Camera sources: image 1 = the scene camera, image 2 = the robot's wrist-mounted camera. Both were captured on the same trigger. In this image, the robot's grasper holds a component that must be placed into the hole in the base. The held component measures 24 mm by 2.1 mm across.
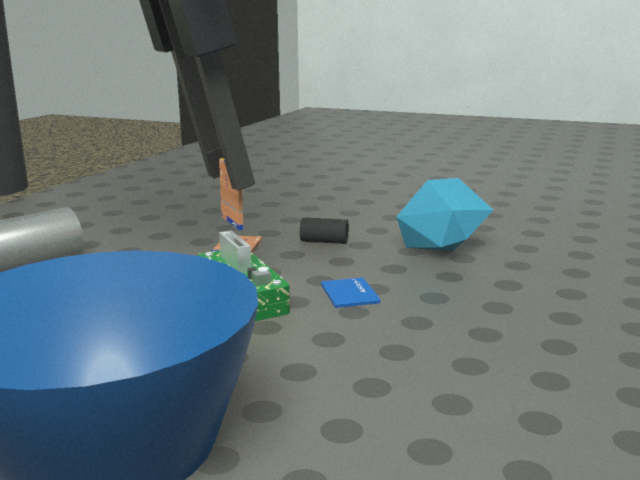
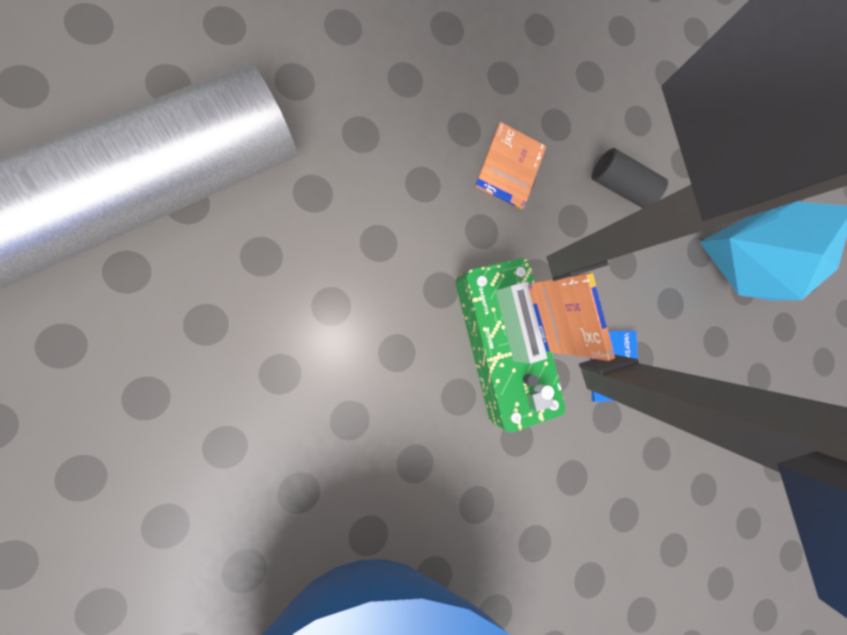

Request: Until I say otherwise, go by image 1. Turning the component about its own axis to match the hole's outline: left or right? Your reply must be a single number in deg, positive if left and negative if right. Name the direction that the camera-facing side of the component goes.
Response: 3
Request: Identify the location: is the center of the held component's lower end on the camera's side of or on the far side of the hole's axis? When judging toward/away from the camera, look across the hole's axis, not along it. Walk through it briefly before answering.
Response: Image 1: leading end at (232, 223), hole at (234, 238)
Image 2: leading end at (538, 317), hole at (529, 322)
Let g be the gap along the axis, d the offset away from image 1's camera, and s the offset to the right in image 1
s ≈ -0.8 mm
In image 1 it looks 8.1 mm out along the axis: 0.95 g + 0.31 d = 8.1
In image 2 it looks -1.5 mm across the axis (down is positive): -0.99 d + 0.17 s = -1.5
Solving: g = 8.1 mm, d = 1.4 mm
Final answer: far side
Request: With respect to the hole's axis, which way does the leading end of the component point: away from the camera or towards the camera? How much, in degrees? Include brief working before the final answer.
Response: If it were straight, the component would be seen about 73° from end-on
It's seen about 70° from end-on
Its rear end leans 73 - 70 = 3° towards the camera, so its leading end points away from the camera
Final answer: away, 3°
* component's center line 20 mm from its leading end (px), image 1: (230, 186)
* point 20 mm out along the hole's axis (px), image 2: (559, 319)
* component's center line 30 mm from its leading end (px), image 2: (596, 316)
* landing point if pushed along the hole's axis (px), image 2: (527, 318)
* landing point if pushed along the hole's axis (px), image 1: (232, 238)
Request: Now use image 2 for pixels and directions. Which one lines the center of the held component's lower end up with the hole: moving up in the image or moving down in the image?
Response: down
